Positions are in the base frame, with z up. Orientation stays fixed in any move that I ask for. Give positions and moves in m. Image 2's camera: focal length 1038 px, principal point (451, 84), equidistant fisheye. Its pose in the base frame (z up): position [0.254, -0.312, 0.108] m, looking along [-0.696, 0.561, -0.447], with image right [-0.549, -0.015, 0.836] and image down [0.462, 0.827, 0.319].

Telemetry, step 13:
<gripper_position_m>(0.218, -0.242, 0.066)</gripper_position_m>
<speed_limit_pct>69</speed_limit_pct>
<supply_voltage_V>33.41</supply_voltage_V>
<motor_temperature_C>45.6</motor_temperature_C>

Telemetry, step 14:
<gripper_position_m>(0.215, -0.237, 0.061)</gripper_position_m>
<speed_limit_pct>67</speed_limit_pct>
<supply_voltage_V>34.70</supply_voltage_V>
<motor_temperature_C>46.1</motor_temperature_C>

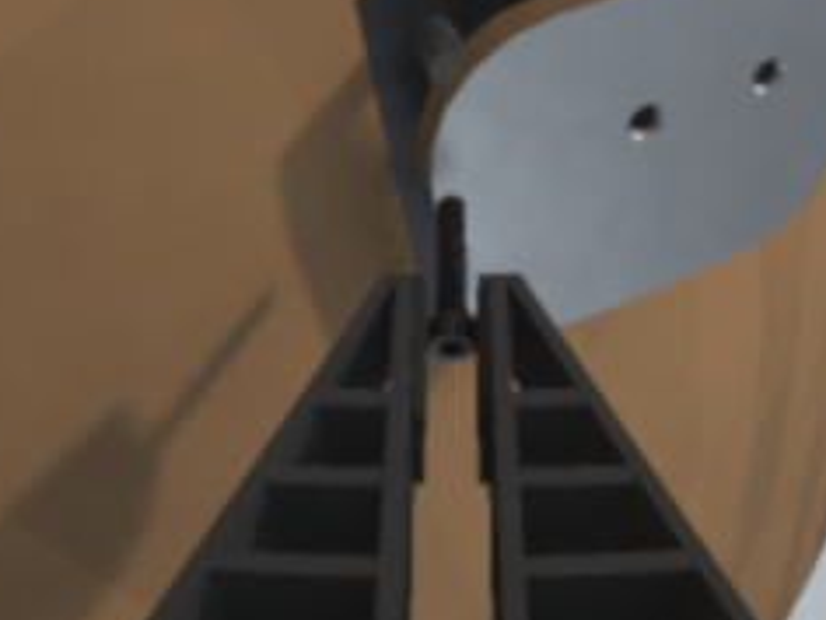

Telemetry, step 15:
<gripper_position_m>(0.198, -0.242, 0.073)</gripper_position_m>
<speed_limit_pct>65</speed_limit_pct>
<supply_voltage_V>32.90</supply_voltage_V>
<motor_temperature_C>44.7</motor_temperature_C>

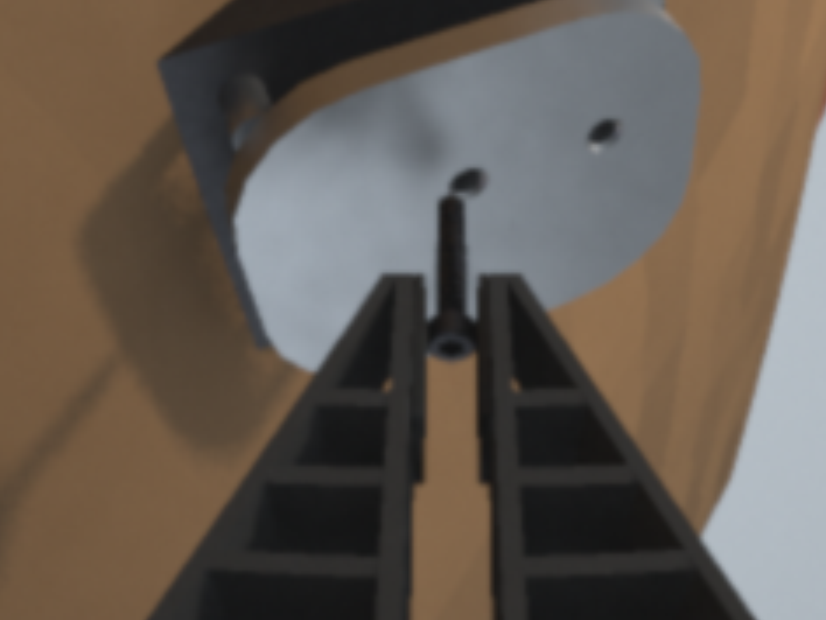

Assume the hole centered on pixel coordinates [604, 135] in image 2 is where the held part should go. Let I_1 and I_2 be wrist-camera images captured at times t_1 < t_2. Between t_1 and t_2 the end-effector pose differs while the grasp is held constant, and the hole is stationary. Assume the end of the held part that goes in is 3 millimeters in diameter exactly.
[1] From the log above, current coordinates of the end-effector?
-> (0.198, -0.242, 0.073)

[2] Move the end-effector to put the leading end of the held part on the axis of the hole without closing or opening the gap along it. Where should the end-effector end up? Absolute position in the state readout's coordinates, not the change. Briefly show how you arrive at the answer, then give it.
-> Now at (0.198, -0.242, 0.073)
Move by (-0.016, -0.001, 0.011)
x: 0.198 - 0.016 = 0.182
y: -0.242 - 0.001 = -0.243
z: 0.073 + 0.011 = 0.084
Answer: (0.182, -0.243, 0.084)

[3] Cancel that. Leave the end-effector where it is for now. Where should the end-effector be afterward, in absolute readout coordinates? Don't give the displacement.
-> (0.198, -0.242, 0.073)

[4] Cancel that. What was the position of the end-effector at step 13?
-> (0.218, -0.242, 0.066)
